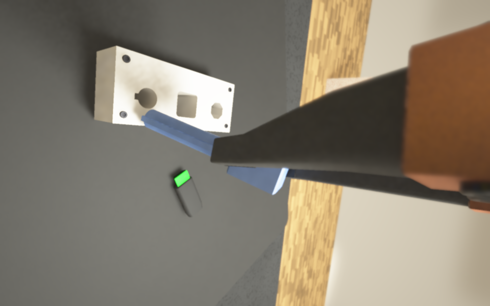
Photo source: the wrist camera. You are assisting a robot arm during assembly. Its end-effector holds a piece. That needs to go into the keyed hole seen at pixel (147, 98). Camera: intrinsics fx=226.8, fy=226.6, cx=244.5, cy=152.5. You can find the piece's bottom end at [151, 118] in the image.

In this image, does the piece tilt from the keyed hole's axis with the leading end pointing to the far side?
No
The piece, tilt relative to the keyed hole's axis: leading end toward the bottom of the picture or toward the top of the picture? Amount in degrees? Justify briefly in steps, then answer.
Leading end at [151, 118]
50 mm back along its center line: [216, 147]
If it were straight, that would be at [203, 125]
The difference has a component of 23.4 px toward the bottom of the picture
At about 1.84 px/mm, that's 23.4 / 1.84 = 12.7 mm
Its rear end leans asin(12.7 / 50) = 15° that way, so its leading end points toward the top of the picture
So: Up, 15°
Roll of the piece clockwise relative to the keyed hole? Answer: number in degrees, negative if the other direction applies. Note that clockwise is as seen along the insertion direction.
1
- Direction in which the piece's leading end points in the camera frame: [-0.88, -0.37, 0.30]
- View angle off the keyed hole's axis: 29°
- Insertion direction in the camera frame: [-0.78, -0.16, 0.61]
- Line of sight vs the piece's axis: 49°
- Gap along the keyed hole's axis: 5.3 mm
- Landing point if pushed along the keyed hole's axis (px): [147, 118]
